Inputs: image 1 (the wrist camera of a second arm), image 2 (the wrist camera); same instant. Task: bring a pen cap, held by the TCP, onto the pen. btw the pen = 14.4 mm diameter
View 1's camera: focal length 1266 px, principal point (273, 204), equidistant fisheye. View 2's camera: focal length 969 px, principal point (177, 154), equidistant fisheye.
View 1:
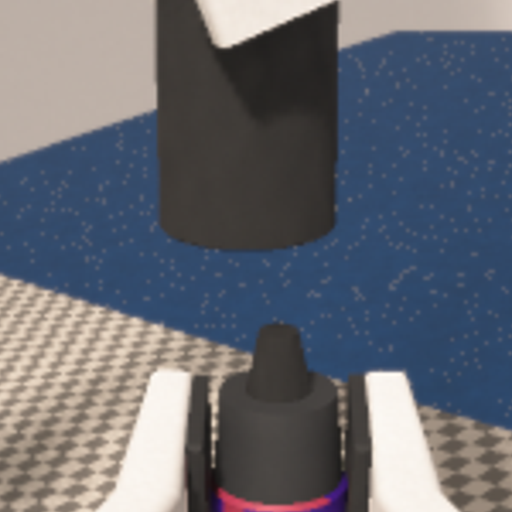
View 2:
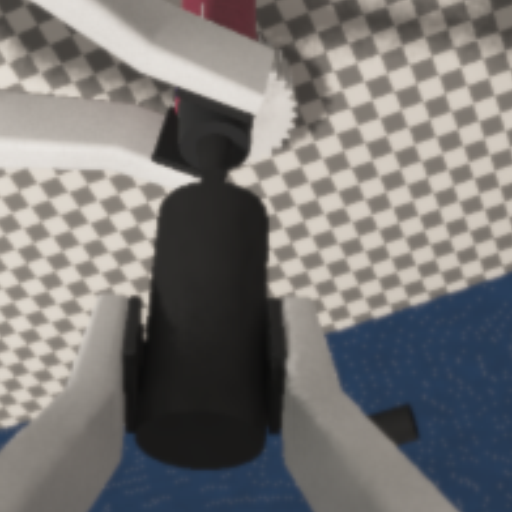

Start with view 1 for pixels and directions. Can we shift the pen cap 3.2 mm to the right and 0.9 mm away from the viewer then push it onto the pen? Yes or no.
Yes. It's already straight, so go ahead.
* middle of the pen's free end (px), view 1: (278, 330)
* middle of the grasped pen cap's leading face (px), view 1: (247, 223)
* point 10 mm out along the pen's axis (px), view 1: (279, 240)
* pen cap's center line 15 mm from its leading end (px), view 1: (247, 80)
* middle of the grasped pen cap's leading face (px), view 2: (213, 216)
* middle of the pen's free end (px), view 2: (214, 175)
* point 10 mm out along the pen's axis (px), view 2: (213, 219)
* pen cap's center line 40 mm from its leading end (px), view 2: (200, 434)
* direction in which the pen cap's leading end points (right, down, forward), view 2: [0.07, -0.72, 0.69]
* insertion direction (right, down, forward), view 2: [0.05, -0.72, 0.69]
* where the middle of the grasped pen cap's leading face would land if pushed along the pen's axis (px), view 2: (214, 162)
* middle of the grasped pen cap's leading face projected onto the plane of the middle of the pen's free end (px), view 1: (248, 333)
